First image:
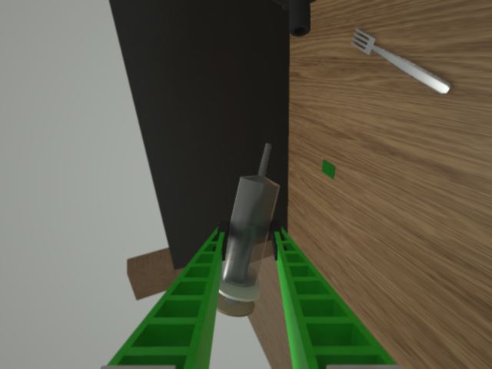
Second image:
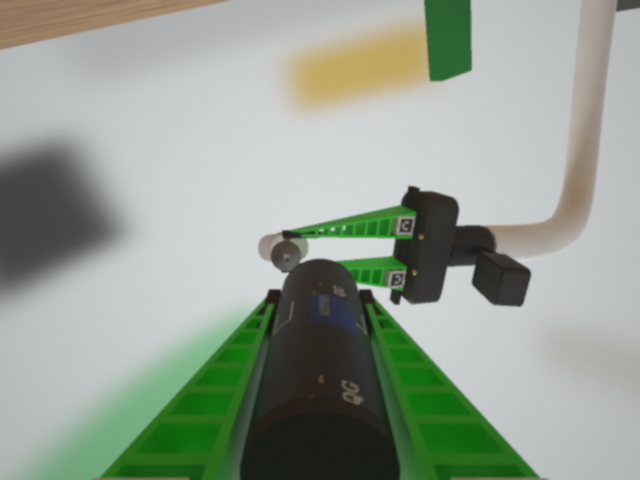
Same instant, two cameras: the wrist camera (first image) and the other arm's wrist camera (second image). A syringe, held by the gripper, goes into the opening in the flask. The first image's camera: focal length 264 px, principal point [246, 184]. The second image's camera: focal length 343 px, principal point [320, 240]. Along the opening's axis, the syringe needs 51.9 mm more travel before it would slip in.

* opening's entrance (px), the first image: [300, 31]
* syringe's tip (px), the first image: [268, 143]
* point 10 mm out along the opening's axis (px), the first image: [300, 51]
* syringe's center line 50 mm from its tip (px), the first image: [249, 227]
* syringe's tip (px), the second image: [287, 260]
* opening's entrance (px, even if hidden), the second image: [320, 272]
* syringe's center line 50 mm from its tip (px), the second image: [284, 251]
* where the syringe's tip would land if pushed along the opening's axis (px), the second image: [278, 294]
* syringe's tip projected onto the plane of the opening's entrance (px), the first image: [267, 54]
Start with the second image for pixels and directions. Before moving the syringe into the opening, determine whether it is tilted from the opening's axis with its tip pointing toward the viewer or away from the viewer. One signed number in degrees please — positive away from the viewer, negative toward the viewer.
-14
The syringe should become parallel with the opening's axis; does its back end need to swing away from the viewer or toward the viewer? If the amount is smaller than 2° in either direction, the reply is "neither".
toward
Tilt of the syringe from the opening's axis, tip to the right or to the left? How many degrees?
right, 6°
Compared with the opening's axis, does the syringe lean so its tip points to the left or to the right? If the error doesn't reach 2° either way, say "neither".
right
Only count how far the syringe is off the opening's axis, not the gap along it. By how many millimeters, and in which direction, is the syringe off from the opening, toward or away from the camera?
15.6 mm away from the camera
